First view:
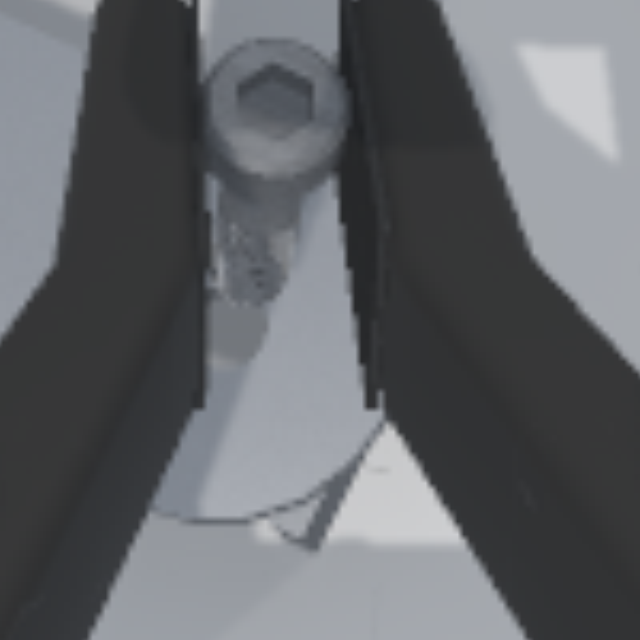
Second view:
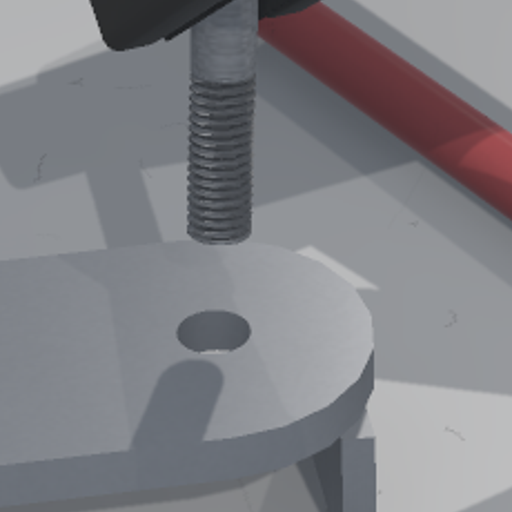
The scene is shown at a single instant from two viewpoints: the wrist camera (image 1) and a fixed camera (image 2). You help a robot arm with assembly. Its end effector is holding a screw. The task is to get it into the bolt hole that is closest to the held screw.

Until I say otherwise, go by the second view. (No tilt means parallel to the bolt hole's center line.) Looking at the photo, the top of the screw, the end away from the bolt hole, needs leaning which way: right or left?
left
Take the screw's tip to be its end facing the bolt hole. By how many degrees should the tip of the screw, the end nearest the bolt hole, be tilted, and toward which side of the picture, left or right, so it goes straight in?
4° to the right
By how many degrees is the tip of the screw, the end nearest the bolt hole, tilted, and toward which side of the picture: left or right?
4° to the left
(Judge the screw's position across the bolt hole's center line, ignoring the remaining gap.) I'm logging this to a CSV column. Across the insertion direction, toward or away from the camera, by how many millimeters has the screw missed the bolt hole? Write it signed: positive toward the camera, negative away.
-3.7
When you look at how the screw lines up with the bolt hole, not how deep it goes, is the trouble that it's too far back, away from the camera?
Yes
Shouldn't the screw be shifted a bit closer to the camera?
Yes
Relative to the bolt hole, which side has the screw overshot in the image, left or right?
Right
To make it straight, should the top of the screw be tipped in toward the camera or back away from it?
It should be tipped 11 degrees in toward the camera.
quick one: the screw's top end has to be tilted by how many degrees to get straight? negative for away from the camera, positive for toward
+11°
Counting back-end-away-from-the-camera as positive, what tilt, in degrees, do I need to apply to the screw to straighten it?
-11 degrees
